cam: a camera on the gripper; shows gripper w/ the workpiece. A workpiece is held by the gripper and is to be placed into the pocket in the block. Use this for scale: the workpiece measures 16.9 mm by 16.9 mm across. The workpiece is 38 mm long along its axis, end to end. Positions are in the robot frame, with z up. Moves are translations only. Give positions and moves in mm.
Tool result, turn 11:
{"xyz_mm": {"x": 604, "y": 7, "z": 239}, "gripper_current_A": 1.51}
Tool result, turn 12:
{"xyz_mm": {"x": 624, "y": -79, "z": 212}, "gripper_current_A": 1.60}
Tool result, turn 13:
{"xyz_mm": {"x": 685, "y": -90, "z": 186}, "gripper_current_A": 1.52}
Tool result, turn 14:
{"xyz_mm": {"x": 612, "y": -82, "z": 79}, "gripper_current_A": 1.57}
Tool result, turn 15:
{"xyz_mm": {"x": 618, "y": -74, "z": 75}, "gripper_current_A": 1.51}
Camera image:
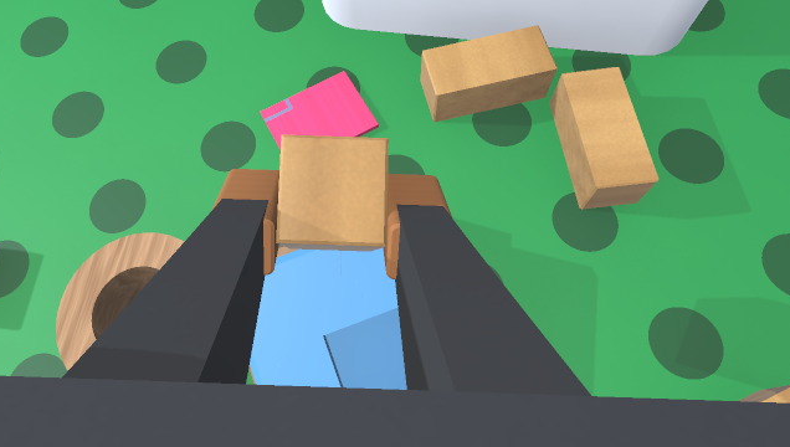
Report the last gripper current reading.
1.51 A

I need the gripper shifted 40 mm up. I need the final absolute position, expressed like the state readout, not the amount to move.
{"x": 618, "y": -74, "z": 115}

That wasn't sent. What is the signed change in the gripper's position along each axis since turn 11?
{"x": 14, "y": -81, "z": -164}
